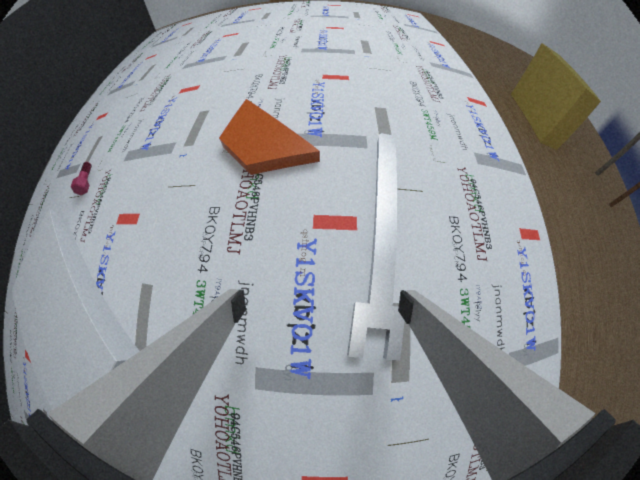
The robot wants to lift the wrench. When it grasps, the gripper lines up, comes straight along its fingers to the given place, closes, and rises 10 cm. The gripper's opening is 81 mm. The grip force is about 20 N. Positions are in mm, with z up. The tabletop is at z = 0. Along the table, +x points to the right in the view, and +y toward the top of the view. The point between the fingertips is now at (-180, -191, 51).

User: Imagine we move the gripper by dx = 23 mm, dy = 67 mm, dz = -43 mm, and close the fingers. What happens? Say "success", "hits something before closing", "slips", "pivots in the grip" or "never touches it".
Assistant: success
